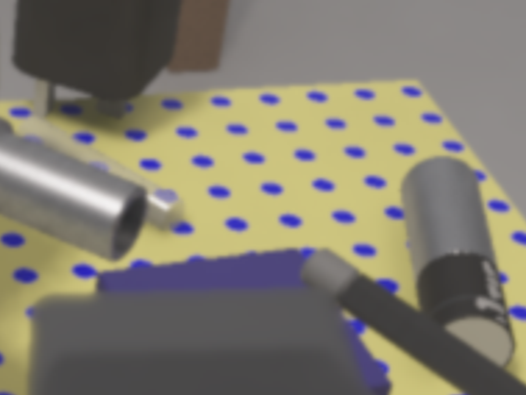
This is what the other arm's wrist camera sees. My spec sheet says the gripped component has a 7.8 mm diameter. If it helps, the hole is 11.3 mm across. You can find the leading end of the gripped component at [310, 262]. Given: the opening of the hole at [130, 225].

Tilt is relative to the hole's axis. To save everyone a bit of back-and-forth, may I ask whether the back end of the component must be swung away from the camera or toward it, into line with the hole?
Away
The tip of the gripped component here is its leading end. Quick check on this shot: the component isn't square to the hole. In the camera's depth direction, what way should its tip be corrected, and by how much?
Toward the camera, 4°
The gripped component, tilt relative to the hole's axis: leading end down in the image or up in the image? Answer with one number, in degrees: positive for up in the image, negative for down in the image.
+12
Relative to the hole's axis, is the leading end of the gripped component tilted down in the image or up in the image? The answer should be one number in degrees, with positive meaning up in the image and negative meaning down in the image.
+12
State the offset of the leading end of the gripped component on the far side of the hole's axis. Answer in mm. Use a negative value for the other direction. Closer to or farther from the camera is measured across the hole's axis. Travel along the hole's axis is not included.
+12.9
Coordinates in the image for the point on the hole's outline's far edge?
[139, 228]
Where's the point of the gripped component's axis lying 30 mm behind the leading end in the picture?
[448, 356]
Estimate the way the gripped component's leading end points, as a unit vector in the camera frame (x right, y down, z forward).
[-0.72, -0.56, 0.42]
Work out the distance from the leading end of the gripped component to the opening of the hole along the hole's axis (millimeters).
30.1 mm
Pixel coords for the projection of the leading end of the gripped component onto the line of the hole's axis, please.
[280, 287]
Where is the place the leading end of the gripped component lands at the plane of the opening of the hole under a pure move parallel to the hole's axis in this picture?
[164, 203]
